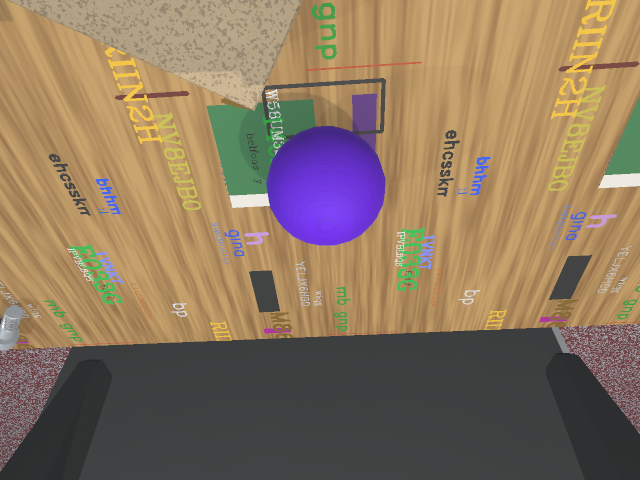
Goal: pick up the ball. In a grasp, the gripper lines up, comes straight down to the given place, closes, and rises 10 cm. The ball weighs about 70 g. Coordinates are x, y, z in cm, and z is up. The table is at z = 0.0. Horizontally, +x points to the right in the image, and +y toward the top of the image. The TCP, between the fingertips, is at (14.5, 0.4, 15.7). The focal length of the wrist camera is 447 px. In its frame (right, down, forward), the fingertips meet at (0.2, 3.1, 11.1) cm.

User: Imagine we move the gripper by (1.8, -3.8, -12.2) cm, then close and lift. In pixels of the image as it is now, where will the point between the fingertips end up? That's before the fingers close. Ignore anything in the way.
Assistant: (357, 189)

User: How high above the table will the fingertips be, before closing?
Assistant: 3.5 cm

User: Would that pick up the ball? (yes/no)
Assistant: yes
